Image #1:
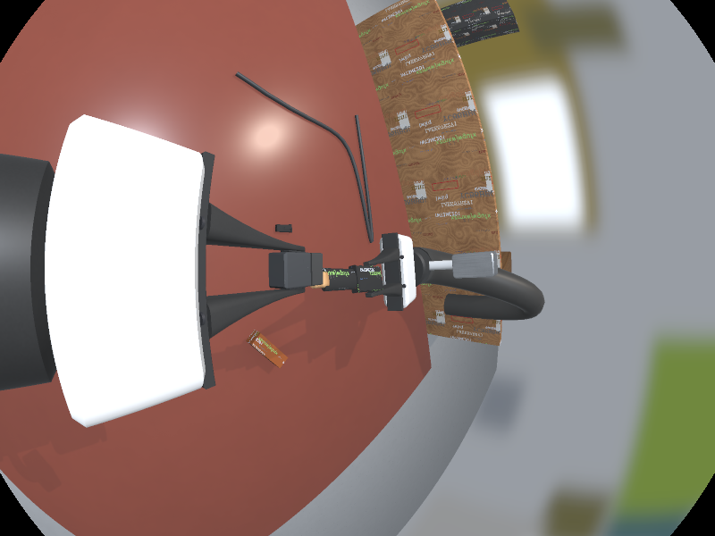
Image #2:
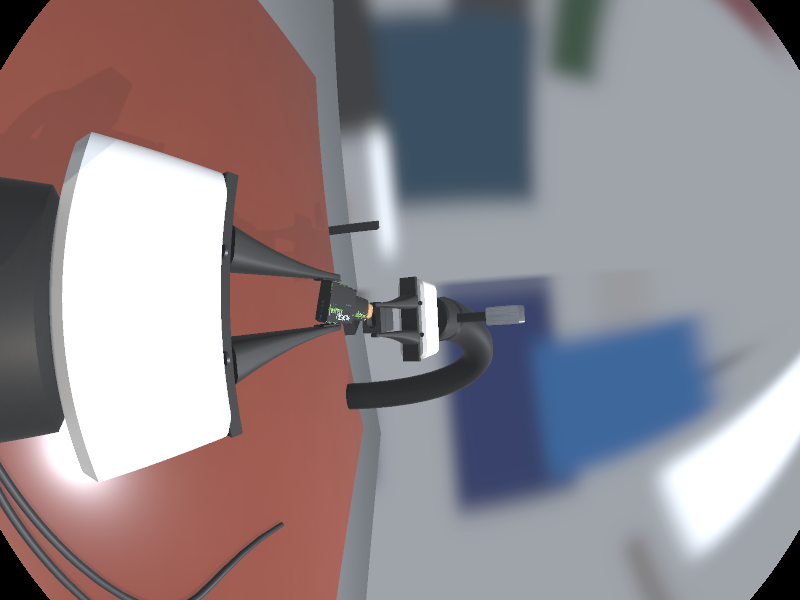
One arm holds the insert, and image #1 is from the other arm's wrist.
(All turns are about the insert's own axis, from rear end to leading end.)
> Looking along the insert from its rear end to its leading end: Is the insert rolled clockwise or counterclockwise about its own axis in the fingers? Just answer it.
Clockwise

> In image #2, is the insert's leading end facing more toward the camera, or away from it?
Away

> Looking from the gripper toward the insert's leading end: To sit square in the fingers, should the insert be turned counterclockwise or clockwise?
Counterclockwise
